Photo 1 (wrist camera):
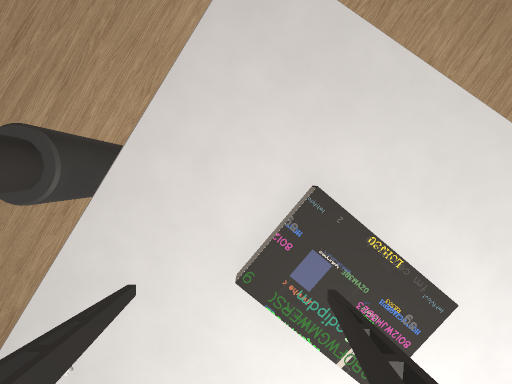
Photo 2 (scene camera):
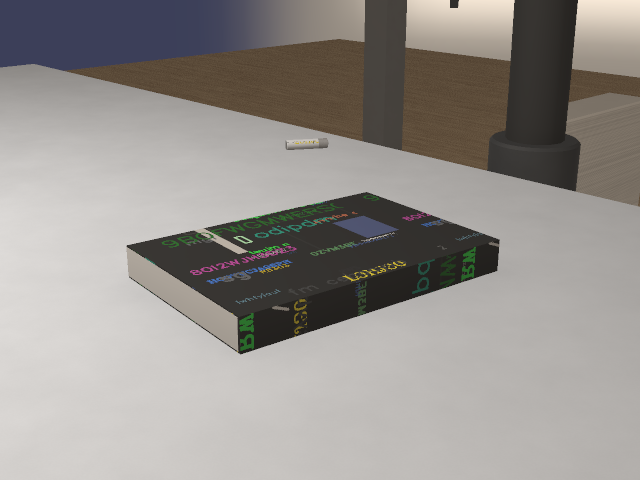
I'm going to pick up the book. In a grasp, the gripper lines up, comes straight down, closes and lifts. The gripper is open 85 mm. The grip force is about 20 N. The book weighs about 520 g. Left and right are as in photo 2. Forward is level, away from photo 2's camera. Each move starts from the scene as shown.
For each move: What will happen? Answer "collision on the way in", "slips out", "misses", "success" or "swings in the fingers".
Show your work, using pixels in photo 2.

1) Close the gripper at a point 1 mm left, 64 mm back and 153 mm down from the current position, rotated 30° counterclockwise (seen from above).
Open fingertips: (436, 218) and (486, 258)
Their height above the table: 18 mm
Way in: clear.
The fingers overlap it by 5 mm from their tips.
They meet a corner or a slope.
That's too steep for friction to hold.
Answer: slips out

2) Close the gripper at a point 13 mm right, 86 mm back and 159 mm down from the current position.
Open fingertips: (481, 280) and (491, 236)
Their height above the table: 11 mm
Way in: clear.
The fingers overlap it by 12 mm from their tips.
They meet a corner or a slope.
That's too steep for friction to hold.
Answer: slips out
